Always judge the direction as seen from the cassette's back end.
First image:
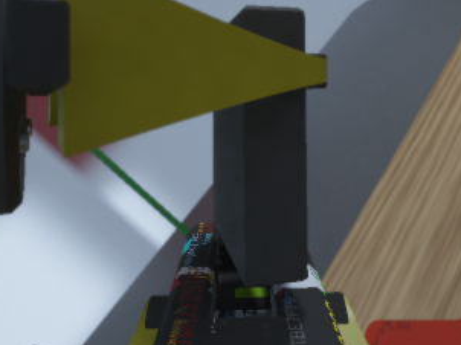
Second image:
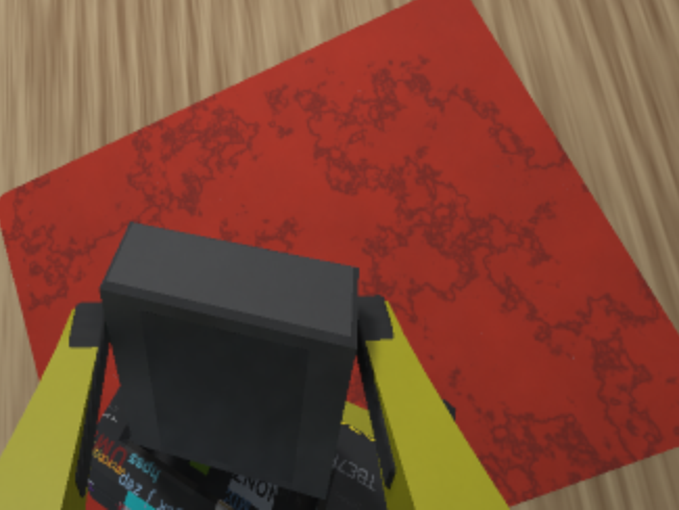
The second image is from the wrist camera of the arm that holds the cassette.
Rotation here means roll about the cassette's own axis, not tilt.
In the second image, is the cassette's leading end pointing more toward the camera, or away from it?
Away
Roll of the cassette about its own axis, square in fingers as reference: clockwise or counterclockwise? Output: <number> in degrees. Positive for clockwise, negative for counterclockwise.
+15
